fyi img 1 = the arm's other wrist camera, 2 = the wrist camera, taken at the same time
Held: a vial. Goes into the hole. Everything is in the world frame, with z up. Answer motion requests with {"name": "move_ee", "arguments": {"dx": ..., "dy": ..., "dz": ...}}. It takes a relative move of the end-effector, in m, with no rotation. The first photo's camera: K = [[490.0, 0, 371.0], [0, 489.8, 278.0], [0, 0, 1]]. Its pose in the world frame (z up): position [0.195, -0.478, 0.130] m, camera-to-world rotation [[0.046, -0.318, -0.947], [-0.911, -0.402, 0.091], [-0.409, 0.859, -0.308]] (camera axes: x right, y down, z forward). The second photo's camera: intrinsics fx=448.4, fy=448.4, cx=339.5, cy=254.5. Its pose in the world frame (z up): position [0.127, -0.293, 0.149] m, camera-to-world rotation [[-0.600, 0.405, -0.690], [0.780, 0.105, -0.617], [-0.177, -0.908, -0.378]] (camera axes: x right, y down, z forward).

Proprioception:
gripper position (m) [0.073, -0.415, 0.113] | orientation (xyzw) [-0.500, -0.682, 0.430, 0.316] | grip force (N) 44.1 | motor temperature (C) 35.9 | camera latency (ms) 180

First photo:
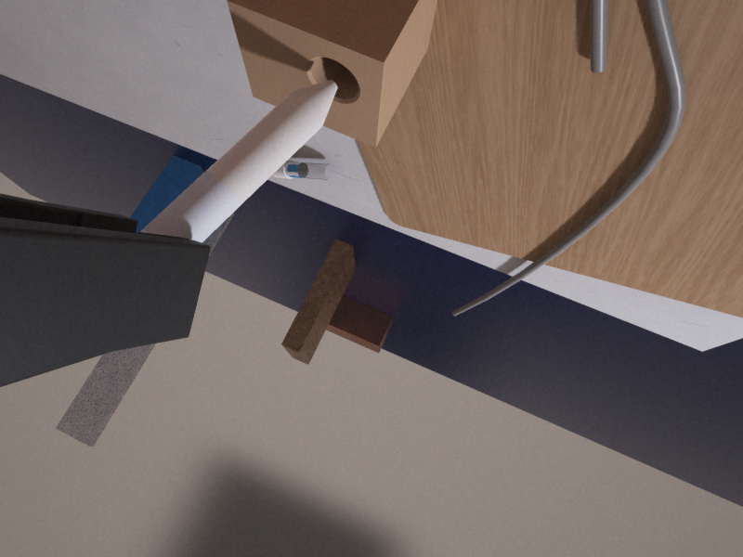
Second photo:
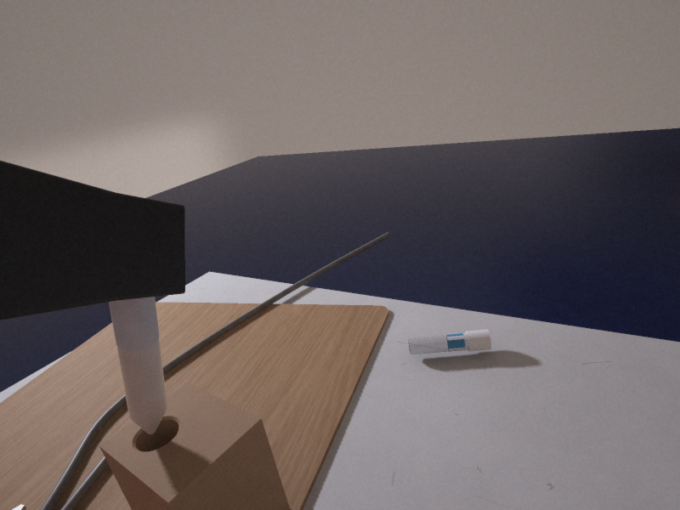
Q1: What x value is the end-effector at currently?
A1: 0.073 m
